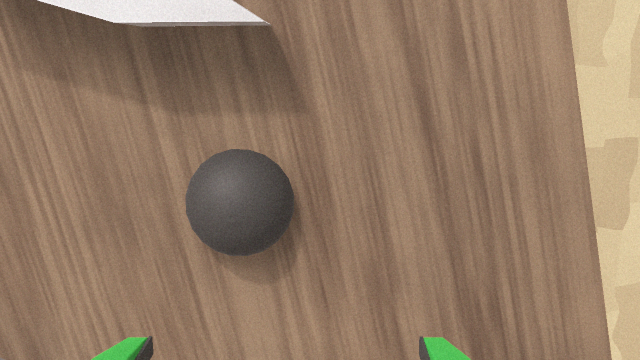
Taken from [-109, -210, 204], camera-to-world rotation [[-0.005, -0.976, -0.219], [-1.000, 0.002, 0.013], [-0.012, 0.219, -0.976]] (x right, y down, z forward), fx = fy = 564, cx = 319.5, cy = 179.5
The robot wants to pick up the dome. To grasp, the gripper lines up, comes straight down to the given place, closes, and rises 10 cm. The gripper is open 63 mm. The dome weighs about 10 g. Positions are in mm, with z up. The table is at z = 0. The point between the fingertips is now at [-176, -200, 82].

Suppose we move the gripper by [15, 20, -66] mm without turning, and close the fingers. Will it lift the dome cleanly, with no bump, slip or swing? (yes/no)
no

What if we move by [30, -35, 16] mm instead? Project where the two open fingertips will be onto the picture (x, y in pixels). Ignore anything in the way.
[295, 245] and [617, 245]
